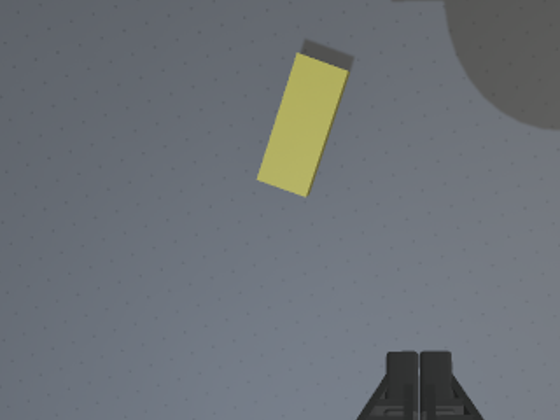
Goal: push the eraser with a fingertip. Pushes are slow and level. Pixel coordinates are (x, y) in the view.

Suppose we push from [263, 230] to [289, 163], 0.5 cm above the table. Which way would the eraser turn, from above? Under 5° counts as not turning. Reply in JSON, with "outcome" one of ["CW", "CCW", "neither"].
{"outcome": "neither"}
